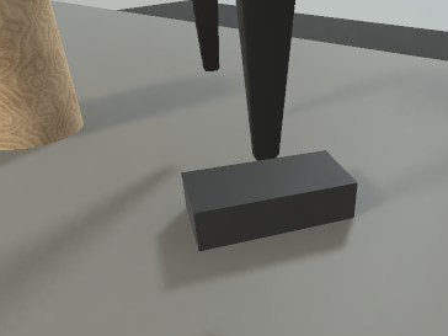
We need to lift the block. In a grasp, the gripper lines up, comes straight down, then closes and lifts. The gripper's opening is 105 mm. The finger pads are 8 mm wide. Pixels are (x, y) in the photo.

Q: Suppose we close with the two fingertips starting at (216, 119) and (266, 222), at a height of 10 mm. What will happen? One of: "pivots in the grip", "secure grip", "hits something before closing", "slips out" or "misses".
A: secure grip
